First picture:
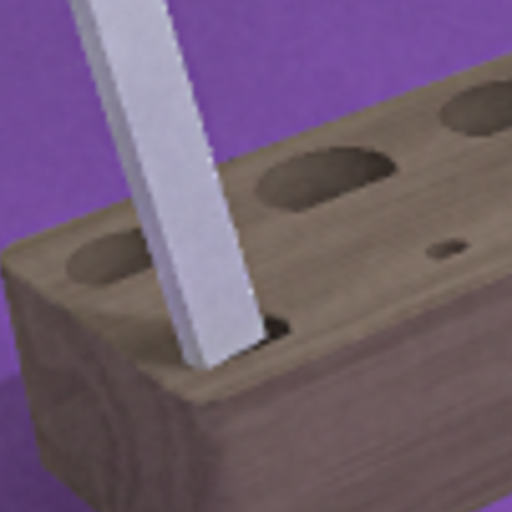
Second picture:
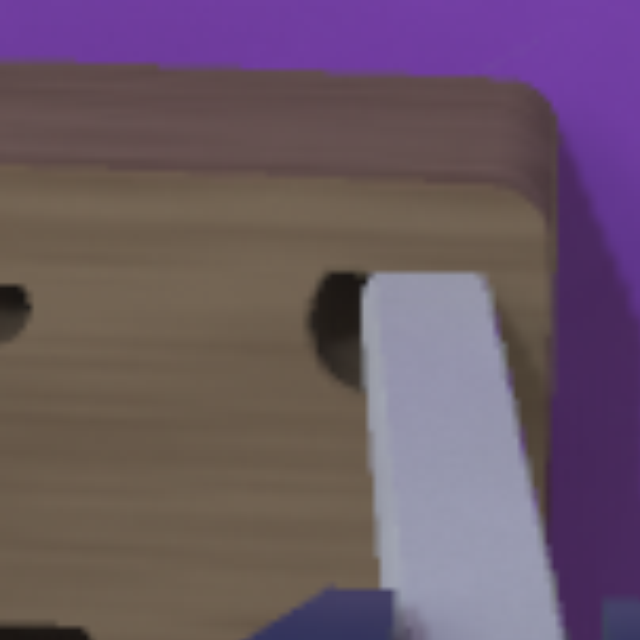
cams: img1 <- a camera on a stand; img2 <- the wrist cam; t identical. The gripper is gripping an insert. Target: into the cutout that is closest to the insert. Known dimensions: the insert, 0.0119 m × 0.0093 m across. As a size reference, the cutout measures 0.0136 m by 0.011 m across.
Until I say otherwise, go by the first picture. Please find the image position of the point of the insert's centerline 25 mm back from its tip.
[179, 199]
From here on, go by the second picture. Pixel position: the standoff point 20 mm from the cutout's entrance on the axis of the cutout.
[365, 409]
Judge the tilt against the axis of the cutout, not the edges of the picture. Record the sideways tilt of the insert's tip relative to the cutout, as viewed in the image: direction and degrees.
Left, 7°
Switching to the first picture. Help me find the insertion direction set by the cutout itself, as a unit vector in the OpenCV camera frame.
[0.06, 0.91, 0.41]
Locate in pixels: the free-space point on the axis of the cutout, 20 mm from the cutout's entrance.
[221, 215]
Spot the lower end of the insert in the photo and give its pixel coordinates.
[224, 345]
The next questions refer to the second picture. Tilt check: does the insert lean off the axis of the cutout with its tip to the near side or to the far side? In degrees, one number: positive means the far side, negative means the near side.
2
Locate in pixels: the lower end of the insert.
[427, 311]
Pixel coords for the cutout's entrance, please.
[385, 324]
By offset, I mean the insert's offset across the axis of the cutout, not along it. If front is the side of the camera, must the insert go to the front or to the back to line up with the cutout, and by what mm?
To the back, 2.3 mm.
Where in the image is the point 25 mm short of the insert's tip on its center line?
[442, 419]
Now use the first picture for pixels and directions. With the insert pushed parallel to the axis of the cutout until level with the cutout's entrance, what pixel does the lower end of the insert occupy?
[225, 350]
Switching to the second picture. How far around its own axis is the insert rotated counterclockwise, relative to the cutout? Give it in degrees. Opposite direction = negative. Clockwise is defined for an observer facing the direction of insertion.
-1
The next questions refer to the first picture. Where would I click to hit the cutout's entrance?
[243, 336]
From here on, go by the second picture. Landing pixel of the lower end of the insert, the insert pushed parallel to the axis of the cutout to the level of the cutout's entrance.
[427, 308]
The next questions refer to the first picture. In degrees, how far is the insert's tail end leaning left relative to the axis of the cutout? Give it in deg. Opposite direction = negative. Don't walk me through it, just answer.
6
